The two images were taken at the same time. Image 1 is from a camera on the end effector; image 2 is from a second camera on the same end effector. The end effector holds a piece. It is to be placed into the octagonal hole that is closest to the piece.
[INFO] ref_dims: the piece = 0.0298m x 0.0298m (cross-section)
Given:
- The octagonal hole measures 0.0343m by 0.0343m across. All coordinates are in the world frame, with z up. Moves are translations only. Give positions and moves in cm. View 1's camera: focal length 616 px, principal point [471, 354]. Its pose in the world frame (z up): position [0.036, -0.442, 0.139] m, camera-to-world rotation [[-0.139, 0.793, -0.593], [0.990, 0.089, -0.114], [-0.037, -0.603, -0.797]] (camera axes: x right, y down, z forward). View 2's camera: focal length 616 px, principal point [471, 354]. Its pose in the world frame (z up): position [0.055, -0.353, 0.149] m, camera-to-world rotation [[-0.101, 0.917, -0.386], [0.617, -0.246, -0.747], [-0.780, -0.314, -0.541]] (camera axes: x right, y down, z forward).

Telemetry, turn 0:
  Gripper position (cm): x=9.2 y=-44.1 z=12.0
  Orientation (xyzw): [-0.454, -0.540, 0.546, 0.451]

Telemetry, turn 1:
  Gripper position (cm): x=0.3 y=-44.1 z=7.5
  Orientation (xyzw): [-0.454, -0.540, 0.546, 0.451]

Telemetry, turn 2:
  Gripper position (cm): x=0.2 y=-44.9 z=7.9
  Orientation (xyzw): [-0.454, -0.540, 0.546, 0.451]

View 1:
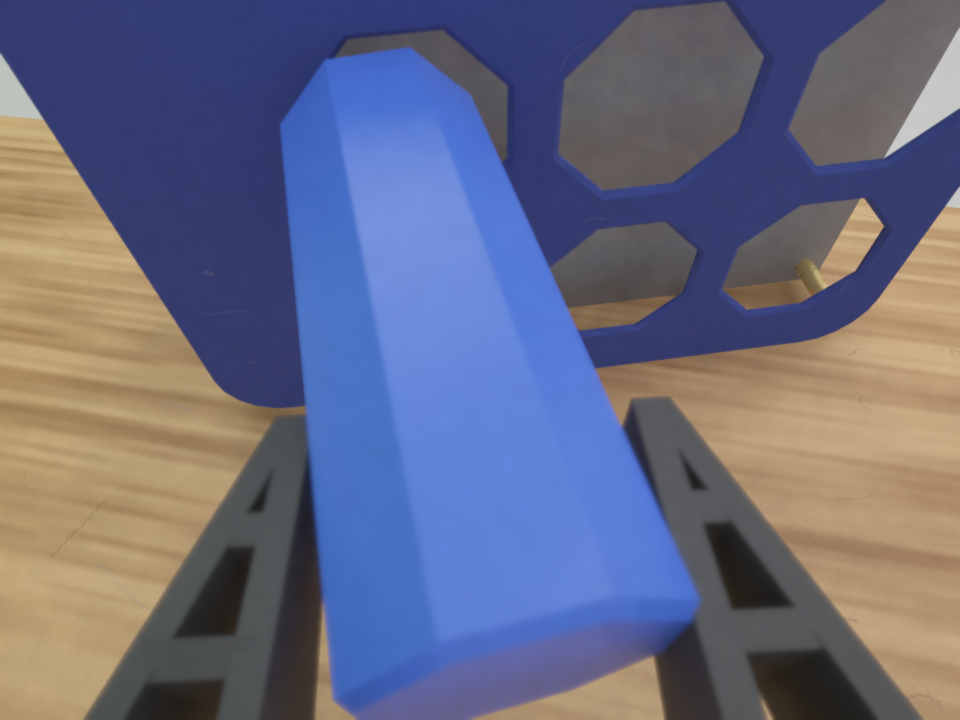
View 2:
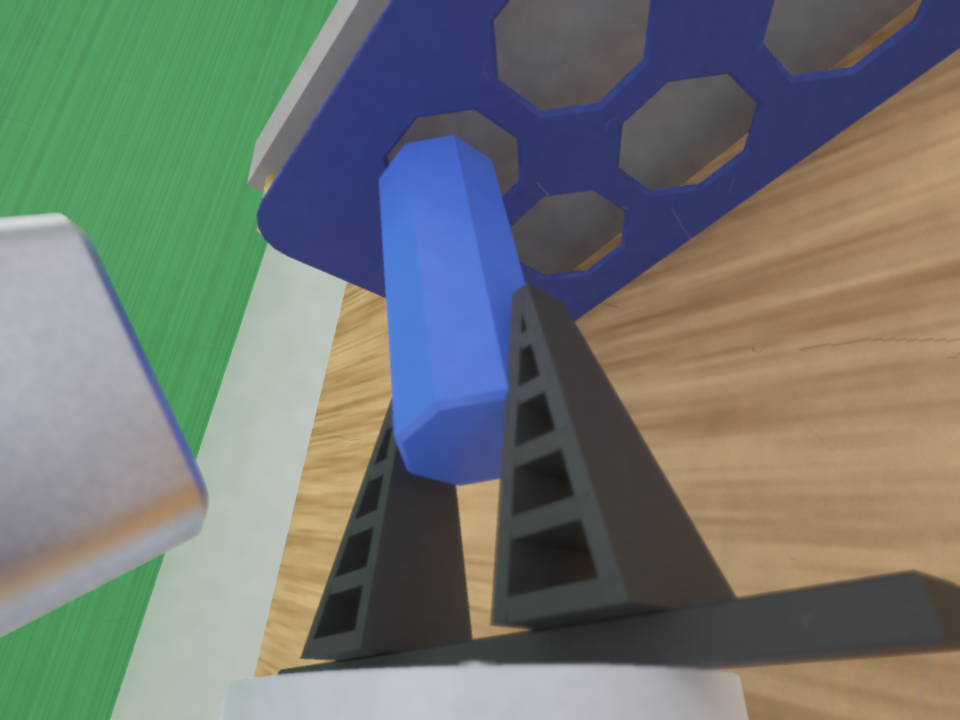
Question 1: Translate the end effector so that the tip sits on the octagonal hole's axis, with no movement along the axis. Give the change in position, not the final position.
x=-0.1 y=0.4 z=-0.3
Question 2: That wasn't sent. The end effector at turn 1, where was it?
x=0.3 y=-44.1 z=7.5
